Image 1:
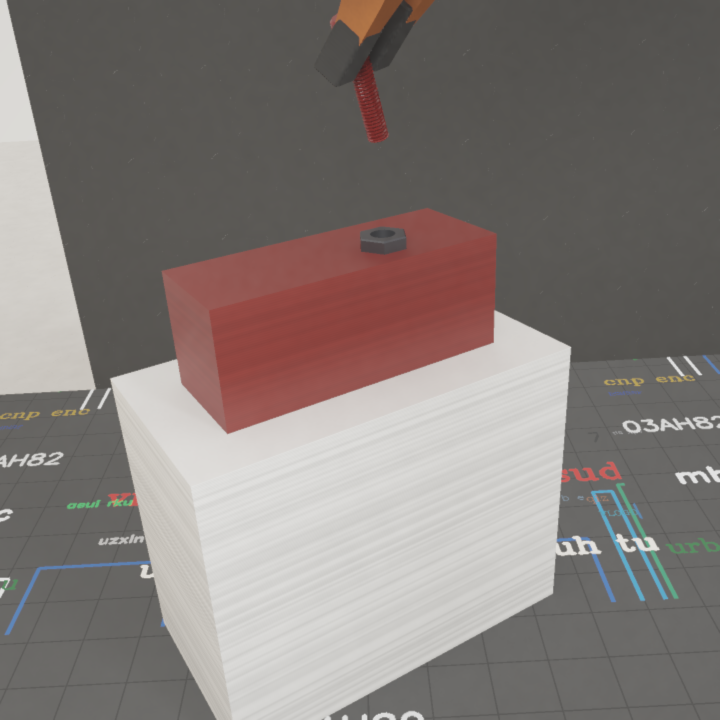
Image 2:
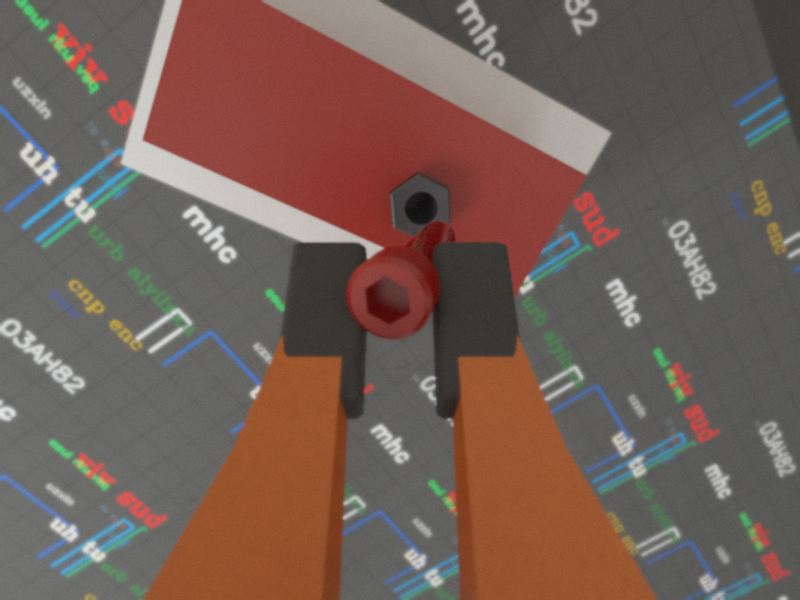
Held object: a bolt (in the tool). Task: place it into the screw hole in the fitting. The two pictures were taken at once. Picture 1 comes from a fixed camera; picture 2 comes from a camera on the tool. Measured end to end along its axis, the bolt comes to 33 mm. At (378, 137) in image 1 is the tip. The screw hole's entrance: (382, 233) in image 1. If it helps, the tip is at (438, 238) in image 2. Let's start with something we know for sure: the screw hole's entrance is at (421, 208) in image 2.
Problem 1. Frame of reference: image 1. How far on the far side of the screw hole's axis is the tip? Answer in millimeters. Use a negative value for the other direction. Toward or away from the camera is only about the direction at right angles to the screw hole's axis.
-0.1

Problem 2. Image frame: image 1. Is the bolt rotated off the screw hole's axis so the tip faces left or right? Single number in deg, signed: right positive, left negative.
11

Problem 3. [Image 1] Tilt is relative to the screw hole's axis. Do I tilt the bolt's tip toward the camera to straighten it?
Yes.

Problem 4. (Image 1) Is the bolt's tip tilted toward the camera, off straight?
No.
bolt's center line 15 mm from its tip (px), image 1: (365, 85)
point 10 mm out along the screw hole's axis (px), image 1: (381, 199)
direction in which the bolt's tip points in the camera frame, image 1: [0.25, 0.73, 0.63]
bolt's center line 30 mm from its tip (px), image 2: (395, 291)
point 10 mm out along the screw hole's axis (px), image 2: (426, 217)
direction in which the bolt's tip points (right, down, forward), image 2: [0.23, -0.32, 0.92]
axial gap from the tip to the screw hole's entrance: 27.4 mm
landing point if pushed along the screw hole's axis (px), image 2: (420, 208)
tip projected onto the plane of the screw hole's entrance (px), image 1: (382, 233)
